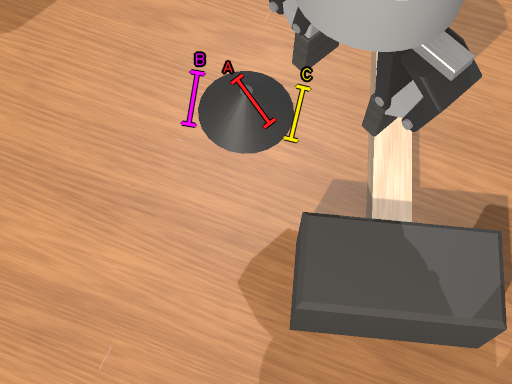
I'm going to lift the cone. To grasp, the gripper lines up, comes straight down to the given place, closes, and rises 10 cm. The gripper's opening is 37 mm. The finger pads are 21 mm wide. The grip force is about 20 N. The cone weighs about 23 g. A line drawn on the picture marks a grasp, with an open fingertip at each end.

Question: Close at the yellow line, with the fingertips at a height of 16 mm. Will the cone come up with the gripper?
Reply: No.
